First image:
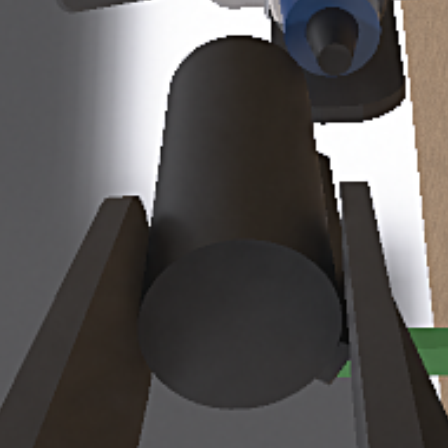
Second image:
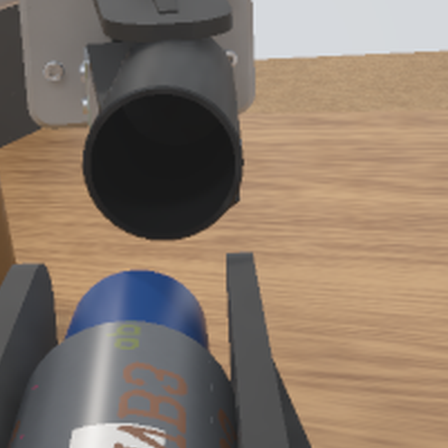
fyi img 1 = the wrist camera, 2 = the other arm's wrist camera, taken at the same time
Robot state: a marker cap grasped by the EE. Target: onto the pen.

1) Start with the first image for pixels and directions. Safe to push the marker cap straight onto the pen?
No. Tilt the marker cap's back end 3° left, pivoting on its leading end. Move the marker cap 12.9 mm right and 3.5 mm closer to the camera. Then push it straight on.
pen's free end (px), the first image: (335, 59)
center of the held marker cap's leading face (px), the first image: (238, 98)
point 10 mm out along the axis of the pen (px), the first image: (338, 90)
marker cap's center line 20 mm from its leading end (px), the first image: (239, 174)
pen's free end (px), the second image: (143, 289)
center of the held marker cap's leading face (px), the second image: (162, 165)
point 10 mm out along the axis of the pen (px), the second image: (147, 254)
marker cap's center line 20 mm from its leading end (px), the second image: (169, 124)
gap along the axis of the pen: 4.5 mm
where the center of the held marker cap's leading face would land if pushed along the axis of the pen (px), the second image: (161, 178)
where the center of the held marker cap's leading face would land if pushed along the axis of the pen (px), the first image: (240, 84)
